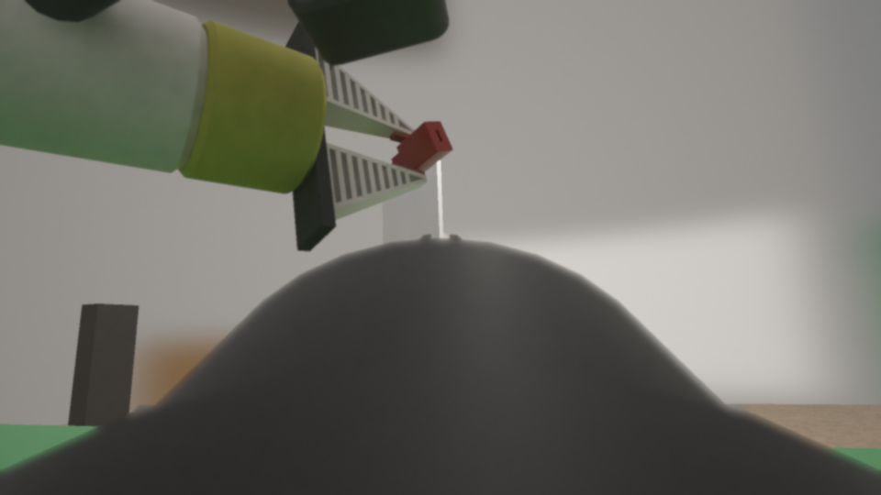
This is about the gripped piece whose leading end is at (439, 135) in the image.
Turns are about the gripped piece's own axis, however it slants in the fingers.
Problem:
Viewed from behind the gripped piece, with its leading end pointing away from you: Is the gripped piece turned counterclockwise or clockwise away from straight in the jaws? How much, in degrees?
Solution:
19° clockwise
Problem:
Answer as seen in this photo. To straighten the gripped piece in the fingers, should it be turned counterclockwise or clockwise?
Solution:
Clockwise
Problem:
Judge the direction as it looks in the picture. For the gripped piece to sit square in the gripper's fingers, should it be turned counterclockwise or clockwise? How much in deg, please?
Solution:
19° clockwise
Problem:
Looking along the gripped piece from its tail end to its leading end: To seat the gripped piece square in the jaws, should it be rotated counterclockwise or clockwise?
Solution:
Counterclockwise
